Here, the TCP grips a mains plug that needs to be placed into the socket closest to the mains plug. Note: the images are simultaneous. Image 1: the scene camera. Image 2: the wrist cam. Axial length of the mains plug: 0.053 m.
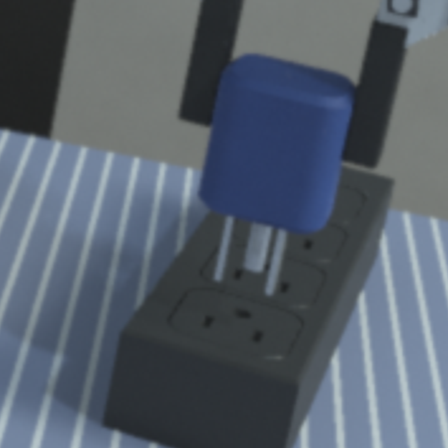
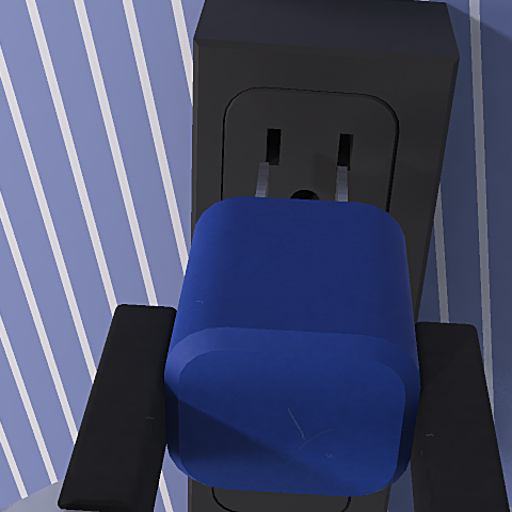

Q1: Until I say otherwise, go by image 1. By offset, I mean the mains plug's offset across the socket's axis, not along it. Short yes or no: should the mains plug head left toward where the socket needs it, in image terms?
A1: Yes
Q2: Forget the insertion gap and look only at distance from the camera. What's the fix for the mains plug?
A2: Move it away from the camera.
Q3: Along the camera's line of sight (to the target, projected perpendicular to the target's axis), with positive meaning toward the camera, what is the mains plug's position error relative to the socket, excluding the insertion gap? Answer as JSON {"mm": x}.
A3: {"mm": 1.3}
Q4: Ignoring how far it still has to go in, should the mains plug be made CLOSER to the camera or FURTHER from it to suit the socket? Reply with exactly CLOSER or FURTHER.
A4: FURTHER
